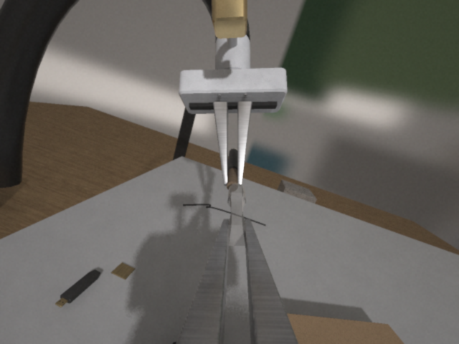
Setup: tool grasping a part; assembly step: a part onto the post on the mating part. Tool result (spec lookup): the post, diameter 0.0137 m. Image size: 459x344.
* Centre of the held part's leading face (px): [236, 190]
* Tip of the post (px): [232, 186]
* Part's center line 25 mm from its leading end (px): [236, 201]
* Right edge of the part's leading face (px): [245, 190]
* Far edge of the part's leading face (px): [236, 197]
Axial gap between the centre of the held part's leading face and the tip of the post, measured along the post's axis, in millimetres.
Unclear at this size: about 0 to 23 mm. A closer look would settle it.
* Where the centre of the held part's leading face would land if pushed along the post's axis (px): [236, 185]
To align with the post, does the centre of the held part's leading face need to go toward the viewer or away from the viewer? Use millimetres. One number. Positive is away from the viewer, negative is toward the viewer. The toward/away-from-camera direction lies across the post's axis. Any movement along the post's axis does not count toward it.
1
